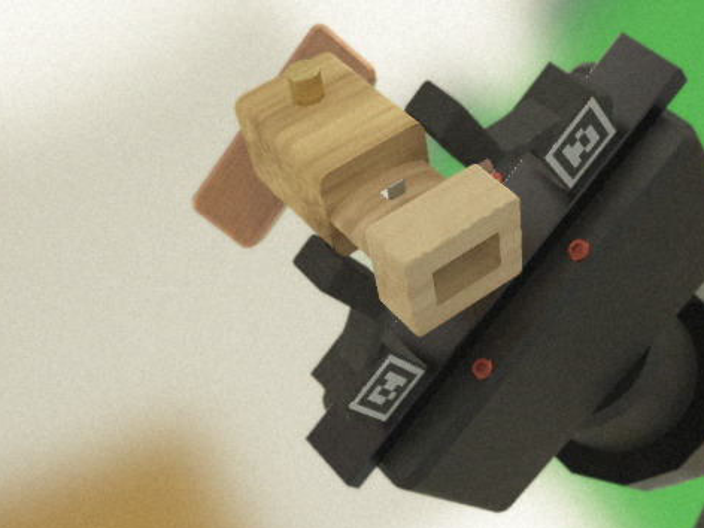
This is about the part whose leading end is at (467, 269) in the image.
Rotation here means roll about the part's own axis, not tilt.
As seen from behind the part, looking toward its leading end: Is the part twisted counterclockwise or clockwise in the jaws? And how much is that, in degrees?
counterclockwise, 31.3°
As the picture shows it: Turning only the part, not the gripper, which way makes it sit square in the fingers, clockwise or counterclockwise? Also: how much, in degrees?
counterclockwise, 31.3°
